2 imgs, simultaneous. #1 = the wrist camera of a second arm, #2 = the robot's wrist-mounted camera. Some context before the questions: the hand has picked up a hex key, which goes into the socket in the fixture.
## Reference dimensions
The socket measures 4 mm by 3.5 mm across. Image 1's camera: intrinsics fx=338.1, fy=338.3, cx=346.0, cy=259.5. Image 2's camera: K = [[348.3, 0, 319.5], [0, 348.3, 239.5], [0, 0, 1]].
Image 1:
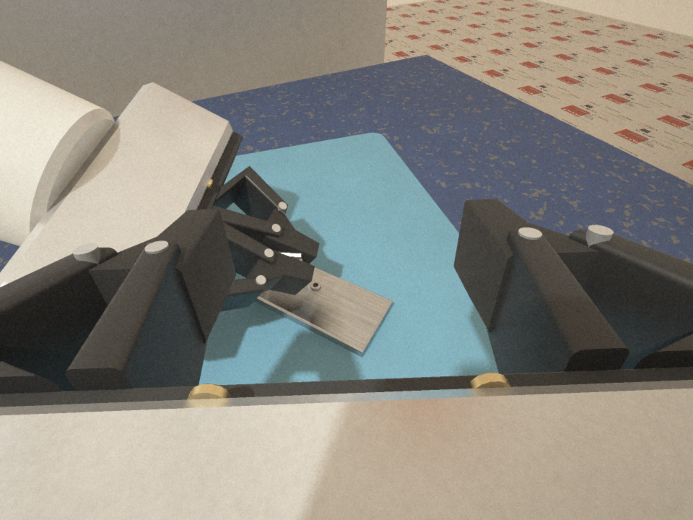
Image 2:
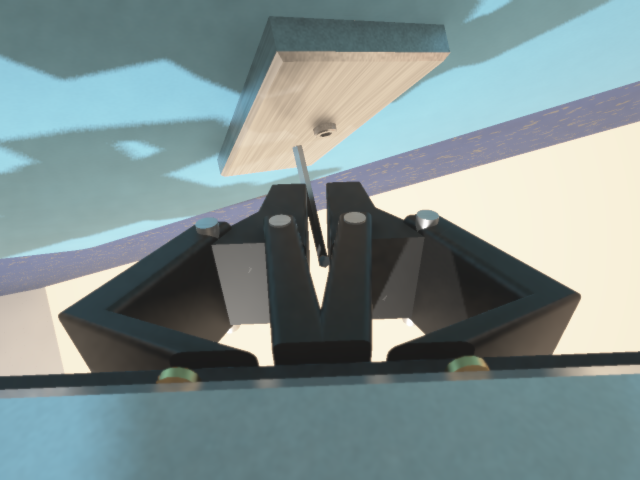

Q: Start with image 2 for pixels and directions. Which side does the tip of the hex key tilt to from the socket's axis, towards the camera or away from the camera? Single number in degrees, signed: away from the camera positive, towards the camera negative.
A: 1

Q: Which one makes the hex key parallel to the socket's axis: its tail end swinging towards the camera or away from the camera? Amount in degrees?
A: away, 1 deg

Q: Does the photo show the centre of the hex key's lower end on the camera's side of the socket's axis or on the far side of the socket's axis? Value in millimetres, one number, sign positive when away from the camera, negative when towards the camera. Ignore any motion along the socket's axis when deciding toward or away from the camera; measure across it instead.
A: -3.8

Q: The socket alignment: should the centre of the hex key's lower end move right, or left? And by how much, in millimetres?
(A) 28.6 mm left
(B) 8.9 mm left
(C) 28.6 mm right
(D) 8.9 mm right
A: D

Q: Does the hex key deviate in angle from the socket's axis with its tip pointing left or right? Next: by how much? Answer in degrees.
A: 0 deg

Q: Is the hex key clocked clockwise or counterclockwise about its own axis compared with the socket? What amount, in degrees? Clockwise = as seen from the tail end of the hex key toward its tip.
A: Unclear from this view: somewhere between 11 deg counterclockwise and 53 deg counterclockwise. I'd look again from closer, or from another side.
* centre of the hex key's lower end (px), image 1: (306, 293)
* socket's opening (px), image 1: (315, 284)
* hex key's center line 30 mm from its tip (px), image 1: (299, 259)
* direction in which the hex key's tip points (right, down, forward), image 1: [0.05, 0.68, 0.73]
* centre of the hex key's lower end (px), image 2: (297, 146)
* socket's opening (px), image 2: (326, 134)
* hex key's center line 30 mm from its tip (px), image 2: (320, 249)
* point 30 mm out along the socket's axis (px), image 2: (348, 234)
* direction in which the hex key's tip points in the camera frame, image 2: [-0.23, -0.97, 0.02]
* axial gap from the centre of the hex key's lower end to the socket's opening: 2.6 mm
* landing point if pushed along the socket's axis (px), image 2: (295, 137)
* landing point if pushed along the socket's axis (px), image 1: (307, 296)
